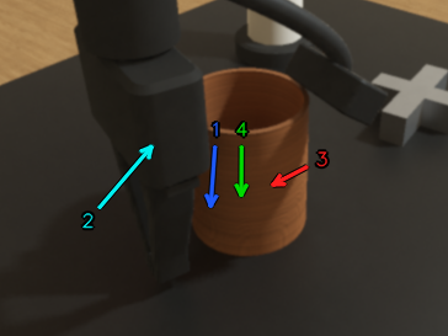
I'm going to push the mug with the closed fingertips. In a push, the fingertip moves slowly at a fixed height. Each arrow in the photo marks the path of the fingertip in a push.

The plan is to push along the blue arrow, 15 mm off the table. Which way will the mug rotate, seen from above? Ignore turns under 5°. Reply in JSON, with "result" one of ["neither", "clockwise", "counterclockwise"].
{"result": "counterclockwise"}
